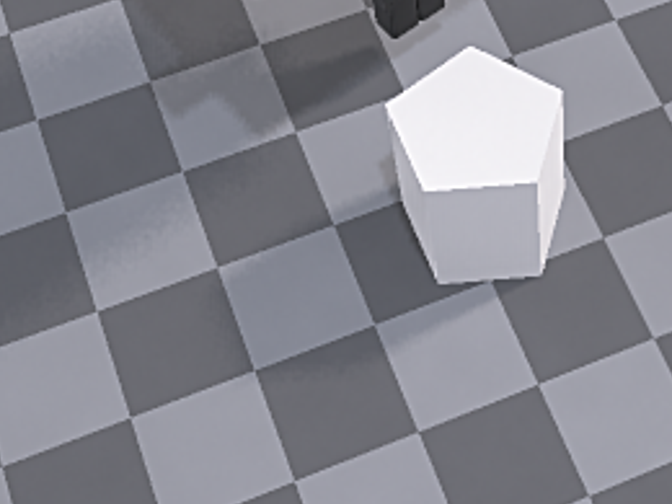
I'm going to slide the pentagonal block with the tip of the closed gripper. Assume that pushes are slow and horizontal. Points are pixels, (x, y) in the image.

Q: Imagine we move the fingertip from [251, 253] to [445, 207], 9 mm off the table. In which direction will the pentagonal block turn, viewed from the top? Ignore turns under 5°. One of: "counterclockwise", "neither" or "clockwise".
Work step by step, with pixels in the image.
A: In the image, it goes mostly right.
The center of mass is at [480, 172]. Projected to the push's height, it's at [483, 199].
The push's line passes through the center of mass.
Pushing right, through the center of mass, slides it with almost no turn.
Answer: neither
